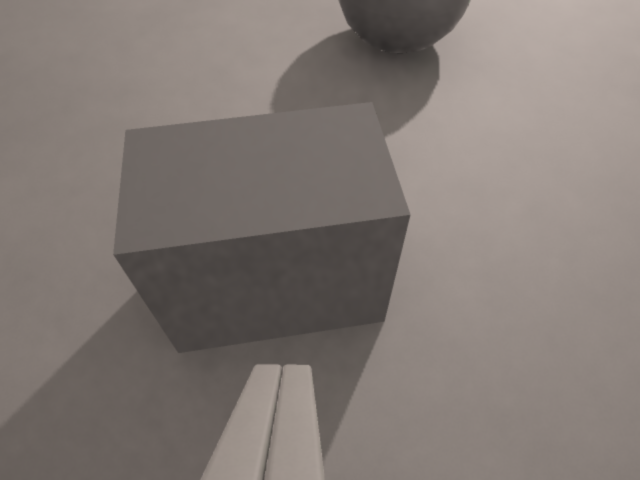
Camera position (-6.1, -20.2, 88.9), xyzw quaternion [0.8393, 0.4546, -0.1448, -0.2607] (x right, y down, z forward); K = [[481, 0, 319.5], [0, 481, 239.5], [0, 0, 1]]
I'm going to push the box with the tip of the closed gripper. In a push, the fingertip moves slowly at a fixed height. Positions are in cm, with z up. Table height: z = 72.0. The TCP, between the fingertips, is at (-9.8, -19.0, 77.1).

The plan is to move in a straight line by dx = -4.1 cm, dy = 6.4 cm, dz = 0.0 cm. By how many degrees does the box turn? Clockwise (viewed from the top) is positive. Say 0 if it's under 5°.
-33

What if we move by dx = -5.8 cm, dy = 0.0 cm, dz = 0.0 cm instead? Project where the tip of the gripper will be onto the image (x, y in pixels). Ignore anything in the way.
(186, 227)

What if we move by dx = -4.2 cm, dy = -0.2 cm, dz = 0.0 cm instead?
(202, 269)
